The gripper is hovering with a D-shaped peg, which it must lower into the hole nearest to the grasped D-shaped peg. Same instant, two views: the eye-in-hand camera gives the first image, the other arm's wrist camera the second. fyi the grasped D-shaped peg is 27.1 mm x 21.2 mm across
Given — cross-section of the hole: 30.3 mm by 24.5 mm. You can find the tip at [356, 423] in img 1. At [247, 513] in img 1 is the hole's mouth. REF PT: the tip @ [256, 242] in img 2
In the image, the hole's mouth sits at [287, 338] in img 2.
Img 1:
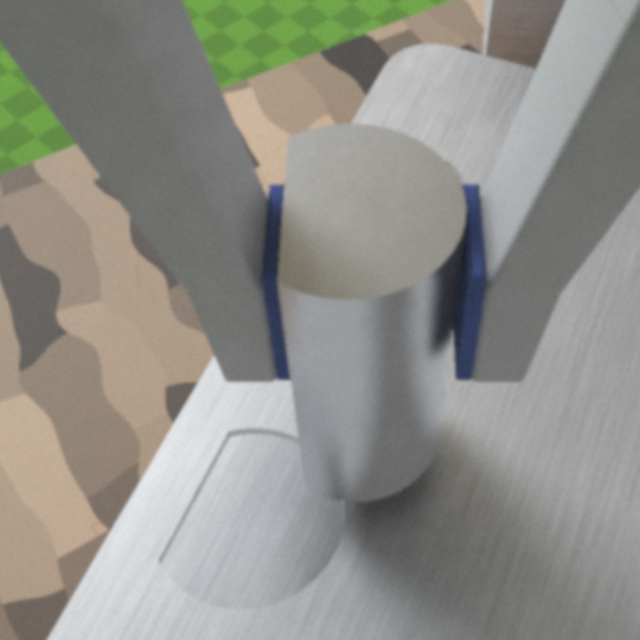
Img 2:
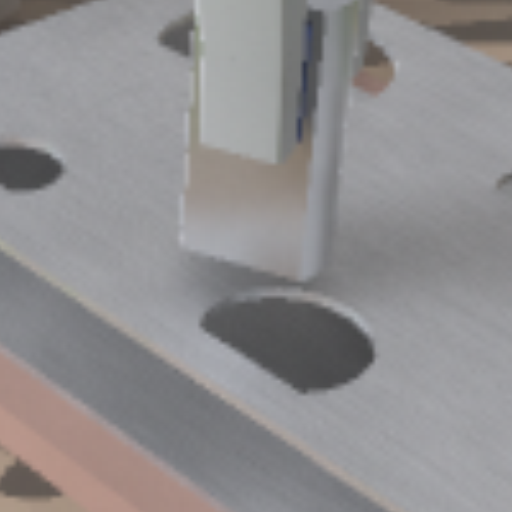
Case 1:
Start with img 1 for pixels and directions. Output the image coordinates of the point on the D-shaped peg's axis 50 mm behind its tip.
[349, 215]
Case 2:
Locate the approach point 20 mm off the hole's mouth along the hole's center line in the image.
[233, 454]
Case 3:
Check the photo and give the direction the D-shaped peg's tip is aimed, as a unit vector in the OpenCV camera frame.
[0.00, 0.57, 0.82]
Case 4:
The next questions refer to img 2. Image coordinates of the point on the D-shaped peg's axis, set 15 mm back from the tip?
[263, 170]
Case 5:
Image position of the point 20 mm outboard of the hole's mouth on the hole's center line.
[297, 239]
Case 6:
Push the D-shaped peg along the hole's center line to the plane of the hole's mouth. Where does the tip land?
[254, 269]
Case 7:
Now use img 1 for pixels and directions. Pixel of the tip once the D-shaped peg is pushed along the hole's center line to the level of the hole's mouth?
[356, 440]
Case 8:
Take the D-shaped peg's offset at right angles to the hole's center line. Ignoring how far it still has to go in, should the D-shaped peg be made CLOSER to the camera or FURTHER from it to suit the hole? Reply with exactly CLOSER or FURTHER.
CLOSER
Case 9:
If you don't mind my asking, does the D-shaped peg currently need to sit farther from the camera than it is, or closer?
closer
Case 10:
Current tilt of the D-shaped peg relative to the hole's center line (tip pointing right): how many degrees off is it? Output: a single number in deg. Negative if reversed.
+0.4
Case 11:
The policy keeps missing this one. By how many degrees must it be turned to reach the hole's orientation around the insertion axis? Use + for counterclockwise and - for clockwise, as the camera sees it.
-21.9°
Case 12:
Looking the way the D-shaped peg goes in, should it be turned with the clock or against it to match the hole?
With it
